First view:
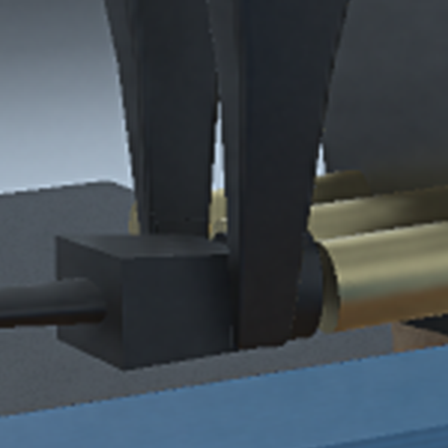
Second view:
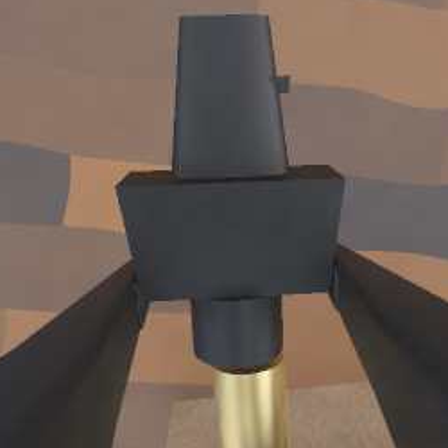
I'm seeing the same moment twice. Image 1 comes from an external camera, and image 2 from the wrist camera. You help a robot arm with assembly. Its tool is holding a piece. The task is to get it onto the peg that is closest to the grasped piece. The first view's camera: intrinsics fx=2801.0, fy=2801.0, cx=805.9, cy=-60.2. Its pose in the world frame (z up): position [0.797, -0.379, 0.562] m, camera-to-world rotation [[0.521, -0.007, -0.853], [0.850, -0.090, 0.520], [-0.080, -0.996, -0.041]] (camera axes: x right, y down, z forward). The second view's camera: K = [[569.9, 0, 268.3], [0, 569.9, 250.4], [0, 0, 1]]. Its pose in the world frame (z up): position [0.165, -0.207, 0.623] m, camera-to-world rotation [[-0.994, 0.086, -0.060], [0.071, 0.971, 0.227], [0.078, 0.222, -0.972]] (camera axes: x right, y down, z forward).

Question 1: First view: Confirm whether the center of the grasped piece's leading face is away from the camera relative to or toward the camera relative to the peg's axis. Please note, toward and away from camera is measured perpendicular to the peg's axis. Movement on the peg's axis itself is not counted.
Toward

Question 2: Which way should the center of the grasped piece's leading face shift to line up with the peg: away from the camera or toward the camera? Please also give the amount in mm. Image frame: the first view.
Away, 2.7 mm

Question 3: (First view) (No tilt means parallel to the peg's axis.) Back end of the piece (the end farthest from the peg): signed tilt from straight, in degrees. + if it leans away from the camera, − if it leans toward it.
2°

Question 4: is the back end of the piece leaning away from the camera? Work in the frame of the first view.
yes

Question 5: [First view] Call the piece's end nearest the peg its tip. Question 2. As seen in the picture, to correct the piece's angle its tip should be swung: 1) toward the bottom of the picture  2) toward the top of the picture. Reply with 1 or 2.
2

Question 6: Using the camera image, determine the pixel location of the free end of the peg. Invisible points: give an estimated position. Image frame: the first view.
(321, 287)

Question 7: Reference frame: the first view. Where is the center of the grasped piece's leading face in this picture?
(305, 281)

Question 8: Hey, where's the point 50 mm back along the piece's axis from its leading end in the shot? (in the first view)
(95, 299)

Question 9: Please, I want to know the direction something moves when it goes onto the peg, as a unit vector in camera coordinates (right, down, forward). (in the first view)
[0.85, -0.09, 0.52]

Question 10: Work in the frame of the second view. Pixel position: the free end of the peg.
(247, 358)

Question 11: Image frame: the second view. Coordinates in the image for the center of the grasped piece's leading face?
(238, 347)

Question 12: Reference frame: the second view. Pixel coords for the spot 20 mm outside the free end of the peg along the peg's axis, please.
(242, 295)

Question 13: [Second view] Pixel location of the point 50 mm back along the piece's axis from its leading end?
(231, 181)

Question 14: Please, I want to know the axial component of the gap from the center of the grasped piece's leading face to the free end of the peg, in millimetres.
4.9 mm

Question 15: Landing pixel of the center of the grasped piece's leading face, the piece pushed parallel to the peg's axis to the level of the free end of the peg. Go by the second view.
(239, 362)

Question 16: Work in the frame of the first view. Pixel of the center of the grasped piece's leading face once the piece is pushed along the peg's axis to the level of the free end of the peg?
(324, 278)

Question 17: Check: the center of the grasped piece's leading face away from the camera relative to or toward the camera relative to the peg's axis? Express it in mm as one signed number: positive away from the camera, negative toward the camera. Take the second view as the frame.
-2.4
